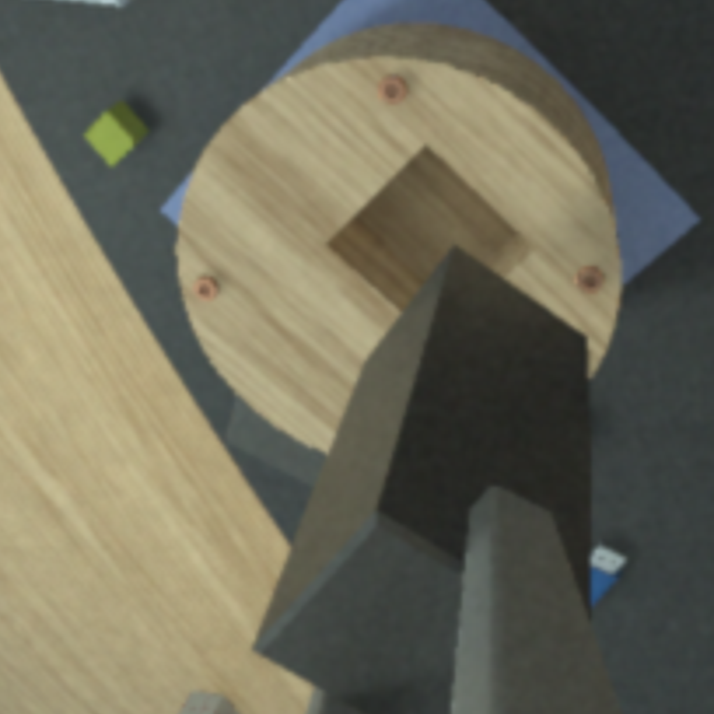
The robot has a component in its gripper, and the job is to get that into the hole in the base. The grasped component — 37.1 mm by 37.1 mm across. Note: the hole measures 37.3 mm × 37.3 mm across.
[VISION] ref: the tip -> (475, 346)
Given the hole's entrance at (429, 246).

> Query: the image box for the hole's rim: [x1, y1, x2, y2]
[325, 143, 536, 341]

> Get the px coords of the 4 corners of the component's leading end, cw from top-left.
(456, 248), (581, 335), (491, 435), (372, 357)

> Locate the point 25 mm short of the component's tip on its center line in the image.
(463, 402)

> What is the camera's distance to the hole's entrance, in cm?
23.8 cm

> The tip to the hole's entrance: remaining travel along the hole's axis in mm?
23.3 mm

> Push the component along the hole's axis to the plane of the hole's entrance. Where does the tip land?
(483, 302)

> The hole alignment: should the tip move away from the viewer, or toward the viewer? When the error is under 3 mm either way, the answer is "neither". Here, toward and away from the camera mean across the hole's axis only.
toward

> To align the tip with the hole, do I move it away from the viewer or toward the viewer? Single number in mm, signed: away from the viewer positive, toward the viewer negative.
-11.3

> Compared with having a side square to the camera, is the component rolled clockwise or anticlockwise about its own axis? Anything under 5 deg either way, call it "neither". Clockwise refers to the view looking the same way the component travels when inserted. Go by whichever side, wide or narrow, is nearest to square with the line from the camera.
clockwise

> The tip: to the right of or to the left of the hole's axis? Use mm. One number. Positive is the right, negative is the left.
+16.5

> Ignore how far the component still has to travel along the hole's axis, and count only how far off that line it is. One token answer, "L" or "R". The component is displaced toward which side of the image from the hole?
R

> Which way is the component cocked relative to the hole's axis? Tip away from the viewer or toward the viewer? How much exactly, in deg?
0 deg

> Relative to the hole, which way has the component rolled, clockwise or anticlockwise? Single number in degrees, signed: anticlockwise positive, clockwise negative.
+9

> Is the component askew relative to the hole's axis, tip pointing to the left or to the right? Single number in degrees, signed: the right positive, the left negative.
0
